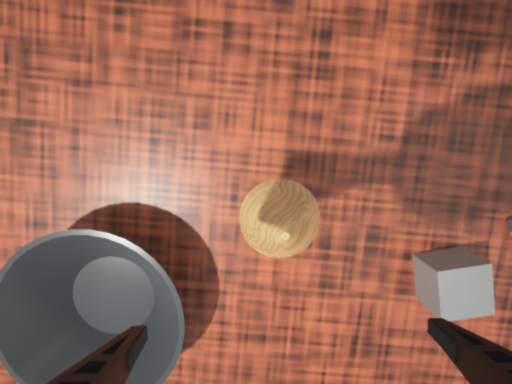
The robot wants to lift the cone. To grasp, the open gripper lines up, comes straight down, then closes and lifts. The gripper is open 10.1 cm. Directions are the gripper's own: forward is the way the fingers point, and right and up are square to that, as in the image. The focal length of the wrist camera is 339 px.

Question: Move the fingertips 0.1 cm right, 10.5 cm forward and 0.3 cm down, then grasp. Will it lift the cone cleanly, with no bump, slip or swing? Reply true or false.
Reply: false

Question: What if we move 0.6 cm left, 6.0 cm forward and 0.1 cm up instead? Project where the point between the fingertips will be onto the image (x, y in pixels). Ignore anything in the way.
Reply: [265, 265]

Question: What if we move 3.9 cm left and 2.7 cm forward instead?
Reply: [193, 297]

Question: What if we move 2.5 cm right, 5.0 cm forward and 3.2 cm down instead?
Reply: [327, 333]

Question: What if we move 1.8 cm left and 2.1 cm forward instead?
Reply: [238, 303]
